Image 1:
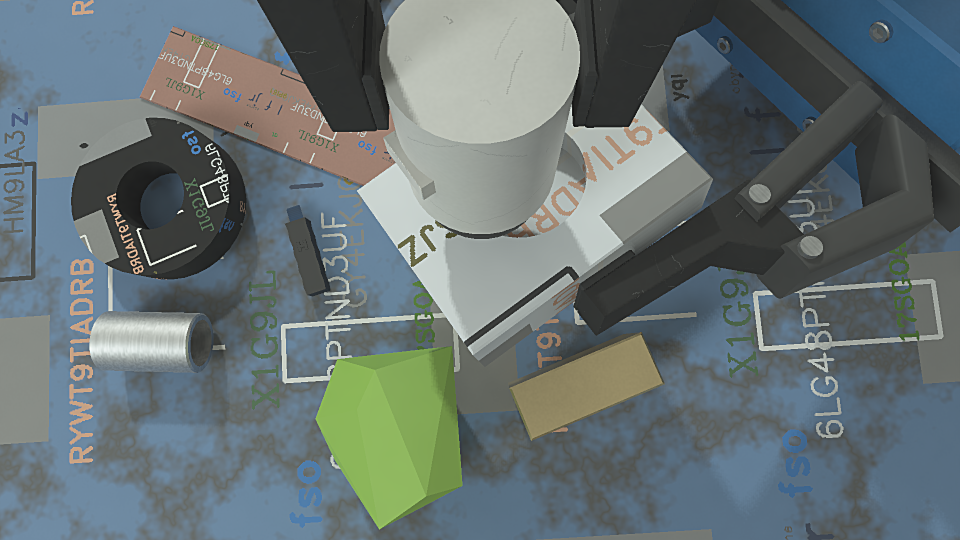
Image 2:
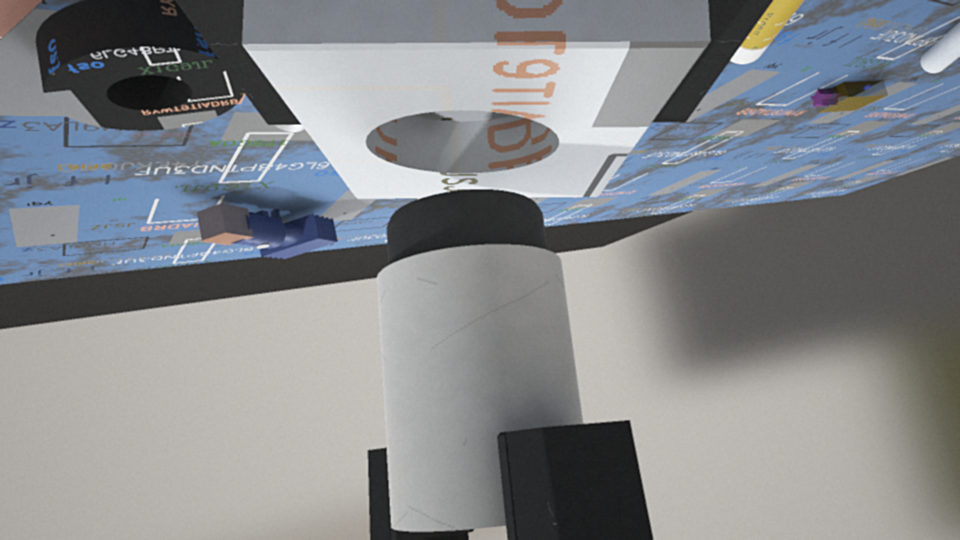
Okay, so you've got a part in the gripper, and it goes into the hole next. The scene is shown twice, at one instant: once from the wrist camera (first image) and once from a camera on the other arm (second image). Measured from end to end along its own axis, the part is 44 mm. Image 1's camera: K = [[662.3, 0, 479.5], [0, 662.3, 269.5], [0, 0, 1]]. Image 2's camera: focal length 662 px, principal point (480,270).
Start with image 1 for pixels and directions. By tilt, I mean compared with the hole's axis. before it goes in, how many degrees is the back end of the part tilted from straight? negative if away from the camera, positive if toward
+2.4°

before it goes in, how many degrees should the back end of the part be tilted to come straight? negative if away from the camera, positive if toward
-2.4°

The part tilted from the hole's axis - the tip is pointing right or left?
left

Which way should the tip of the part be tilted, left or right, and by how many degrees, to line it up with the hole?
Right, 8.5 degrees

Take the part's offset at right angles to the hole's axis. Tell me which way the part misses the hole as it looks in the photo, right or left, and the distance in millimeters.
Left, 8.4 millimeters

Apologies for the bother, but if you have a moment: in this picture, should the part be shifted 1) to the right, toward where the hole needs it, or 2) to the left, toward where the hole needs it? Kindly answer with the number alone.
1

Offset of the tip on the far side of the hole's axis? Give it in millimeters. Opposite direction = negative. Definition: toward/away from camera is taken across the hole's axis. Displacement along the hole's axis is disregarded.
-3.0

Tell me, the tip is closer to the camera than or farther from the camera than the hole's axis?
closer
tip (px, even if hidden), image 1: (481,184)
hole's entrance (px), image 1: (521,177)
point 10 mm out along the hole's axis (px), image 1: (516,155)
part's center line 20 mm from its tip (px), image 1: (480,136)
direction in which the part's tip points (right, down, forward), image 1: [0.01, 0.29, 0.96]
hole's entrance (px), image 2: (462,146)
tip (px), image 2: (464,217)
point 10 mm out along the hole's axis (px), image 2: (463,214)
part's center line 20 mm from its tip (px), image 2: (476,345)
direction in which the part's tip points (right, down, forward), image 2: [-0.10, -0.96, 0.26]
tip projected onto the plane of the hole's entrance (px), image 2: (464,164)
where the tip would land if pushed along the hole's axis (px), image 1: (488,201)
